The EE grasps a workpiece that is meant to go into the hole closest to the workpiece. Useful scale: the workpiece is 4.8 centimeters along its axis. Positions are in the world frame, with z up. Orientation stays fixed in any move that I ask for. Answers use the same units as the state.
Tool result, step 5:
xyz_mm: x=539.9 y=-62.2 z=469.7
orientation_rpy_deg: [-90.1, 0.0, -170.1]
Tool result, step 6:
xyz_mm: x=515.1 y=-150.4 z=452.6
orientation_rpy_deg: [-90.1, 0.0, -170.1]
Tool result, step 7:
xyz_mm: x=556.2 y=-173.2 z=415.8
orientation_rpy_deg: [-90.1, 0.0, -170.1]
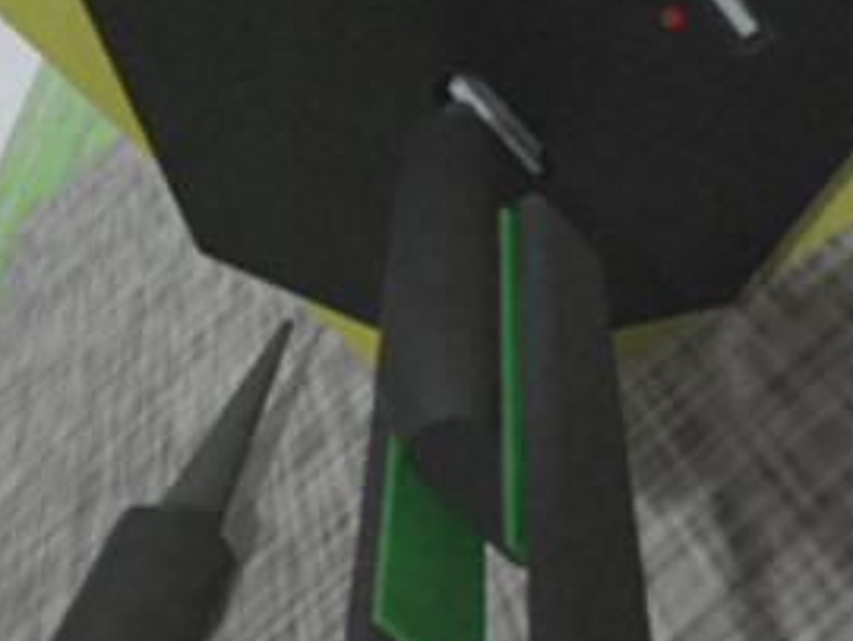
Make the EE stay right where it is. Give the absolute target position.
x=556.2 y=-173.2 z=415.8
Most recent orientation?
[-90.1, 0.0, -170.1]
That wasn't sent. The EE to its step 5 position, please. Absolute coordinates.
x=539.9 y=-62.2 z=469.7
